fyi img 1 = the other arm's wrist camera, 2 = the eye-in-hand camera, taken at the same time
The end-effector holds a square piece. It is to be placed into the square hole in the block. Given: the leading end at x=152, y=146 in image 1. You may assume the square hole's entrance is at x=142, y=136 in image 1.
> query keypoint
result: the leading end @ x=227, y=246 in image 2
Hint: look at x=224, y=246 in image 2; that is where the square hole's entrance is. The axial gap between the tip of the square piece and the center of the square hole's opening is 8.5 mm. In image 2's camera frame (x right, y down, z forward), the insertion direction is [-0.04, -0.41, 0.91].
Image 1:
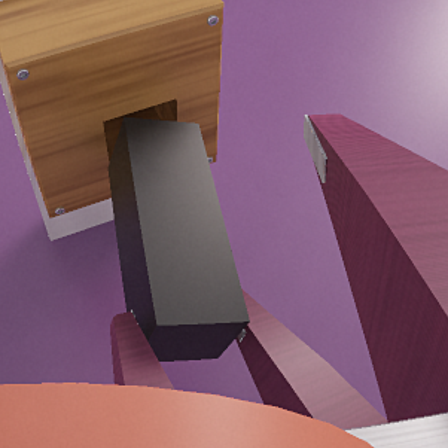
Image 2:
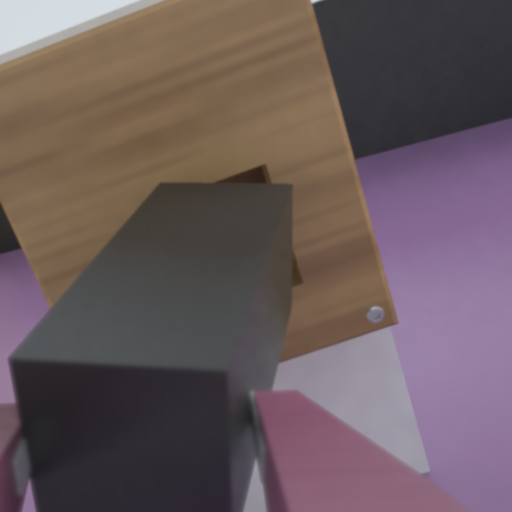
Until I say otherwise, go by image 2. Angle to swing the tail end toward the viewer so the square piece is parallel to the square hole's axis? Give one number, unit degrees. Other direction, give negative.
2
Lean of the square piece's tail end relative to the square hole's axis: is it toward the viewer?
No
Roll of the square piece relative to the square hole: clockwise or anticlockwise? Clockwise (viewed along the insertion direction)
Clockwise
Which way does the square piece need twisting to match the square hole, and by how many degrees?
Counterclockwise, 17°
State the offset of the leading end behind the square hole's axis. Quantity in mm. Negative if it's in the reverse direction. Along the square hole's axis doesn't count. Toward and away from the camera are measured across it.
-2.3
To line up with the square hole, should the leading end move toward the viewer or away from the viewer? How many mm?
2.3 mm away
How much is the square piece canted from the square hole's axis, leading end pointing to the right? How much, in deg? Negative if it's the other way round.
14
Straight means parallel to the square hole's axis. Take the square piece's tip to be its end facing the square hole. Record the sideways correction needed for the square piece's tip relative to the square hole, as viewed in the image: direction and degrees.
Left, 14°
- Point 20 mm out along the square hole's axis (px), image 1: x=160, y=170
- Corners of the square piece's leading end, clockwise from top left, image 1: x=124, y=117, x=198, y=123, x=177, y=171, x=107, y=167
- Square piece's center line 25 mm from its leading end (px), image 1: x=161, y=194
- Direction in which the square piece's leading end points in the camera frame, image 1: [-0.18, -0.69, 0.70]
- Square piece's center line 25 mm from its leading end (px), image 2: x=207, y=287
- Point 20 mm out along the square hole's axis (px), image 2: x=229, y=270
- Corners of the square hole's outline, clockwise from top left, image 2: x=141, y=208, x=265, y=163, x=303, y=283, x=186, y=323
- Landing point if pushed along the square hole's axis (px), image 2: x=225, y=237
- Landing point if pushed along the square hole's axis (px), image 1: x=144, y=132
